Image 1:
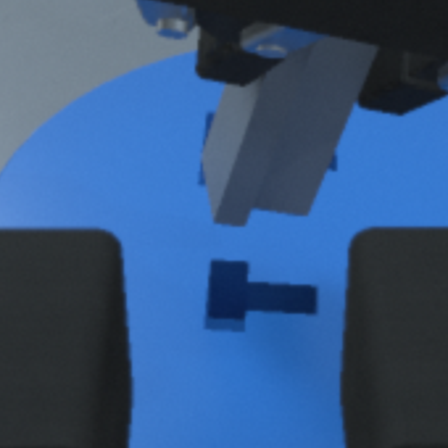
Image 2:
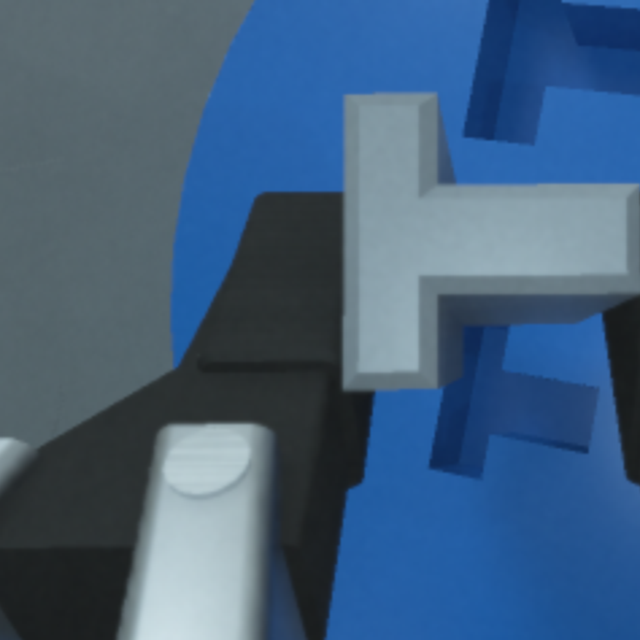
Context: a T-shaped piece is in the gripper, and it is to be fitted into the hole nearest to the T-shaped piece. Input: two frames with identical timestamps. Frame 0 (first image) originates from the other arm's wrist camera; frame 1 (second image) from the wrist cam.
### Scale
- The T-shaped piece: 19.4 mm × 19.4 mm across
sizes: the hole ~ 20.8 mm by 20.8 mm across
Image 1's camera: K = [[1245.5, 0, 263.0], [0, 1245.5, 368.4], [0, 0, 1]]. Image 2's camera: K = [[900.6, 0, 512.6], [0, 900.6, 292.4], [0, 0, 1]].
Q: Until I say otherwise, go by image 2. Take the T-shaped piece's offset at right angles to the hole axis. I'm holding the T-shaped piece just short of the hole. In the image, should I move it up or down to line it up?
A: down

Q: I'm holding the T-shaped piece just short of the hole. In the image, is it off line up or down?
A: up

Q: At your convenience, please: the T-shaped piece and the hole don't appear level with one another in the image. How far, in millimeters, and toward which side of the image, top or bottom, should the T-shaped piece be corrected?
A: Toward the bottom, 13.1 mm

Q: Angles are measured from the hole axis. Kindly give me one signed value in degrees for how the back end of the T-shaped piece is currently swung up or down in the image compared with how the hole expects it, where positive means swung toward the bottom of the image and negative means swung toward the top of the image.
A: +3°

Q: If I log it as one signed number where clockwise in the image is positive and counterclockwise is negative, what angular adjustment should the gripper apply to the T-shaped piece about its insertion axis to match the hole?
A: 11°

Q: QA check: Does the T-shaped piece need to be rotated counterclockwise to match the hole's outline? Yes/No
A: No

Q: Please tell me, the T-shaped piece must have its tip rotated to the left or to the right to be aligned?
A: To the right.

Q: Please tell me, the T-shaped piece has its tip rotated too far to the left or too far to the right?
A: Too far to the left.
